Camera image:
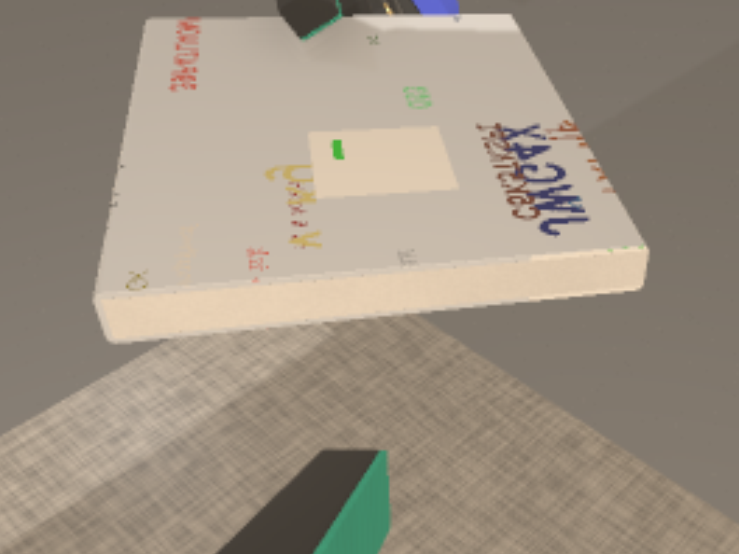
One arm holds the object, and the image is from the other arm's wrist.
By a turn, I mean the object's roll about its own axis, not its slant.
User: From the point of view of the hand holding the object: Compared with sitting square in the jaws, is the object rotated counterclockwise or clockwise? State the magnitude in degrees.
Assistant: 31 degrees counterclockwise
